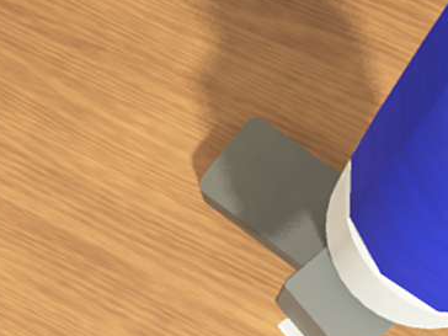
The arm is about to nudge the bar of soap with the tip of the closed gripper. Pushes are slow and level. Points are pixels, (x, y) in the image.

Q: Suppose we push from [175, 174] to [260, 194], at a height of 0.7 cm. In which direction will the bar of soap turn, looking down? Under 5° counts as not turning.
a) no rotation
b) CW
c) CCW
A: a
